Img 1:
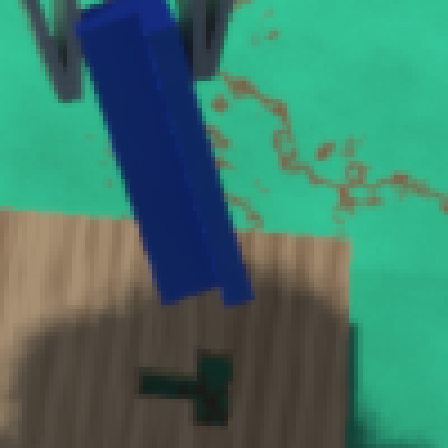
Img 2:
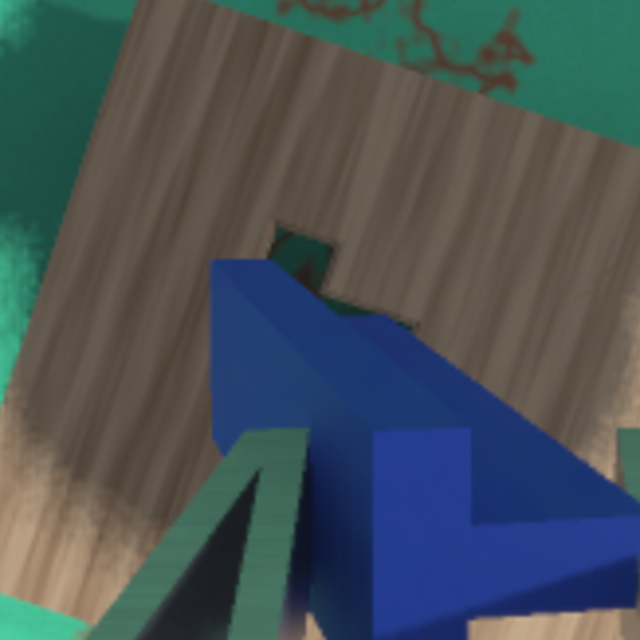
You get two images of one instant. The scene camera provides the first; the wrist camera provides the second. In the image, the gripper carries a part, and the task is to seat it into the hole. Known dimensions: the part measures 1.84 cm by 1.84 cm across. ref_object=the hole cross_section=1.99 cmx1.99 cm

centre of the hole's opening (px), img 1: [186, 382]
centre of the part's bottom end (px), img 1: [201, 281]
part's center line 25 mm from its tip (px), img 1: [177, 204]
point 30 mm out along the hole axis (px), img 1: [196, 295]
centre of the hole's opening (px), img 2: [325, 328]
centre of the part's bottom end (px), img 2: [299, 345]
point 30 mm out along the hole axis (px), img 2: [305, 352]
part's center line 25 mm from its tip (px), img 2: [343, 391]
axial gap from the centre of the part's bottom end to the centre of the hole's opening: 36 mm
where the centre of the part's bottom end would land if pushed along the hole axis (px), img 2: [324, 317]
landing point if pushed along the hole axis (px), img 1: [188, 387]
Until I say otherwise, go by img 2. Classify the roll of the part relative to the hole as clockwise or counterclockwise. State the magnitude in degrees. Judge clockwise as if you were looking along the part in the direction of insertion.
19° counterclockwise
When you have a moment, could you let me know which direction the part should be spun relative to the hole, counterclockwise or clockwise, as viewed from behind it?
Clockwise
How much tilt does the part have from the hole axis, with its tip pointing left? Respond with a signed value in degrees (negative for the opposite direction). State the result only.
14
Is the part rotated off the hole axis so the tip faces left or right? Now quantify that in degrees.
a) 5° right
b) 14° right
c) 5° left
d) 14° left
d
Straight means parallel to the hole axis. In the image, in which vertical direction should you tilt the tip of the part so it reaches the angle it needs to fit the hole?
Down
